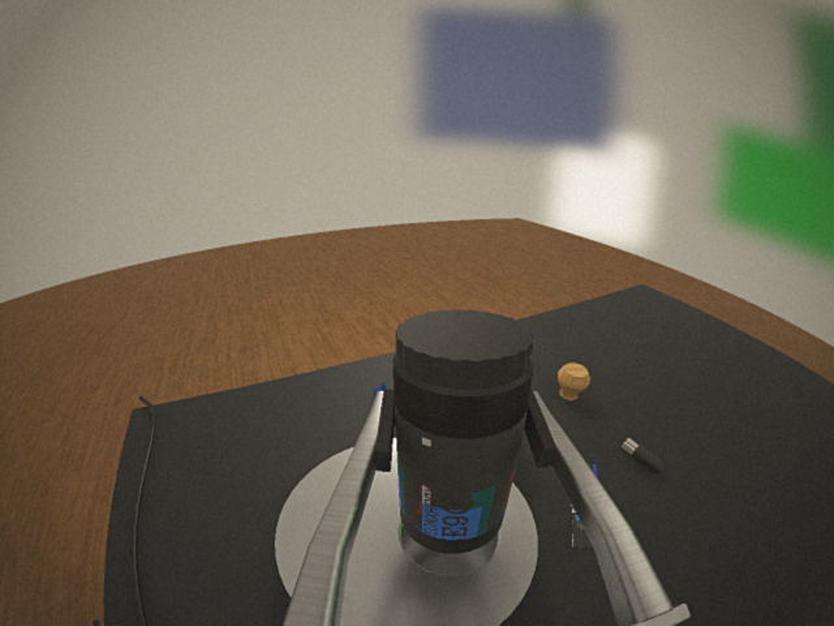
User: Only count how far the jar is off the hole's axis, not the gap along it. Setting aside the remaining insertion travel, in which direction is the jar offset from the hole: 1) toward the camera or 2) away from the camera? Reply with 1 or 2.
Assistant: 1

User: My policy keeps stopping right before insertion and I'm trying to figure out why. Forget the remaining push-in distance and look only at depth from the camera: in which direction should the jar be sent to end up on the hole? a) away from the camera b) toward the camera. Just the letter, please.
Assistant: a

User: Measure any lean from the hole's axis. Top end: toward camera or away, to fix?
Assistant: toward

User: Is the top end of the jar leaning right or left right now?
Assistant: Left

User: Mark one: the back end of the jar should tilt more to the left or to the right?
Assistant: right

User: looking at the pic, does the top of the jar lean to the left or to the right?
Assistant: left
